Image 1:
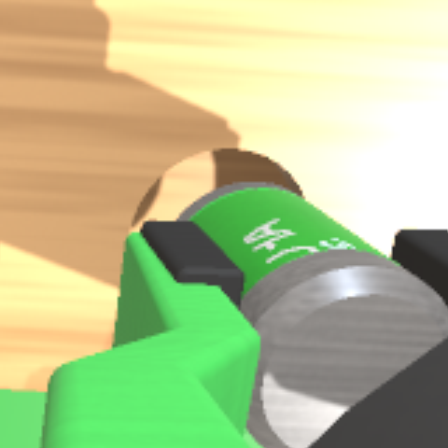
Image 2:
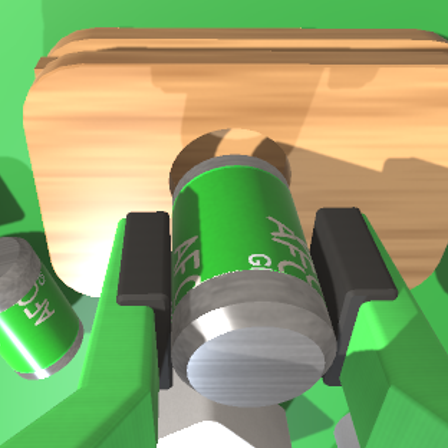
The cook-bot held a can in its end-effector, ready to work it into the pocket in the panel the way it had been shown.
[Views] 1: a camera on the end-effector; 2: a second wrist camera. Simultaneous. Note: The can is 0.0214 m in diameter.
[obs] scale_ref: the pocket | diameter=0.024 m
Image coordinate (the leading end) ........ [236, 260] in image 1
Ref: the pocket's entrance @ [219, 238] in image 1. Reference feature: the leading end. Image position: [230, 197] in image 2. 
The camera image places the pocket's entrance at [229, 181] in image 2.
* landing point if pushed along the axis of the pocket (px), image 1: [222, 245]
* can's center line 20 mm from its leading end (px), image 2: [241, 278]
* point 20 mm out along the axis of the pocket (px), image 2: [240, 253]
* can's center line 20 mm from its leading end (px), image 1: [294, 318]

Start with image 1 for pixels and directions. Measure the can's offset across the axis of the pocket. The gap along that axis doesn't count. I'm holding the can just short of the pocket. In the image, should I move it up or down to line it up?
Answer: up
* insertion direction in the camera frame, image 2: [-0.01, -0.59, 0.81]
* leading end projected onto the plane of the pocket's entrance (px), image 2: [227, 177]

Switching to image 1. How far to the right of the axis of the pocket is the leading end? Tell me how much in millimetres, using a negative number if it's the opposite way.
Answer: +1
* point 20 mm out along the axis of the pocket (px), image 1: [270, 290]
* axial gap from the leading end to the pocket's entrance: 6 mm
